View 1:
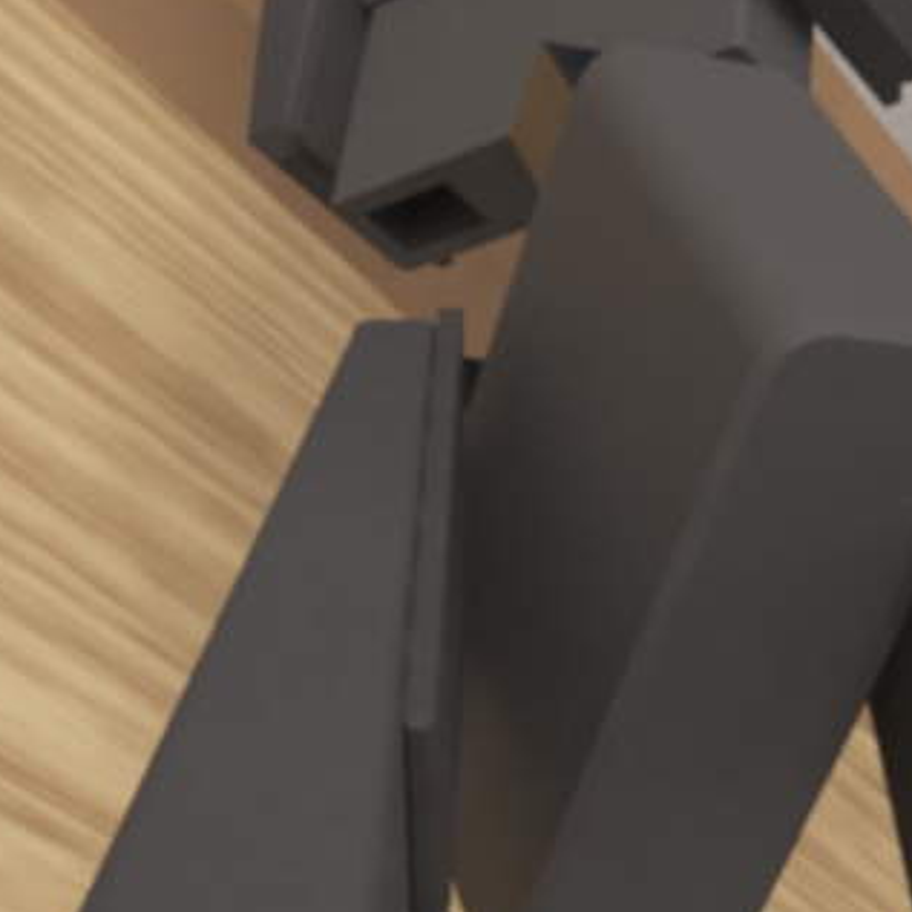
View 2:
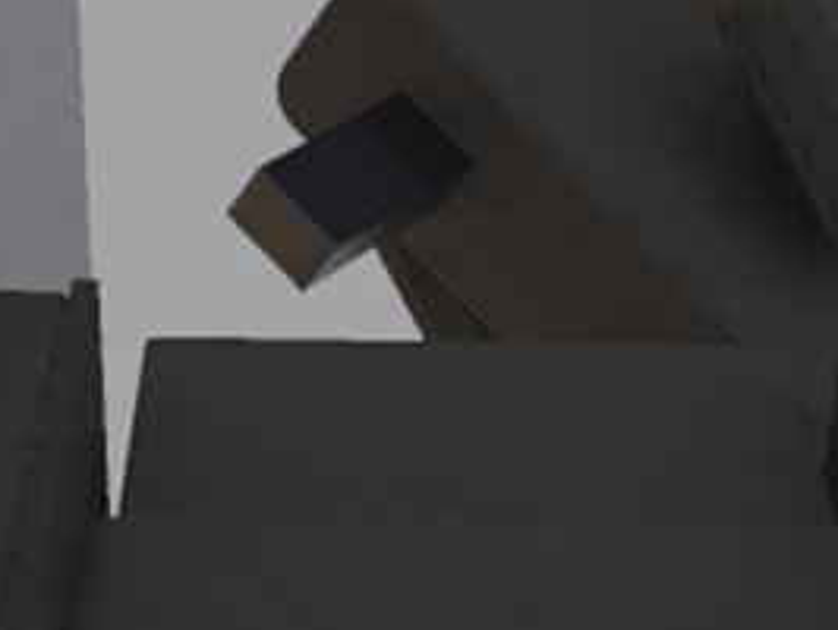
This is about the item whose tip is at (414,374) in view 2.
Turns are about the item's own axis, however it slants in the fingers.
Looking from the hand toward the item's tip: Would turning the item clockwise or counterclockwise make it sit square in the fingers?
counterclockwise
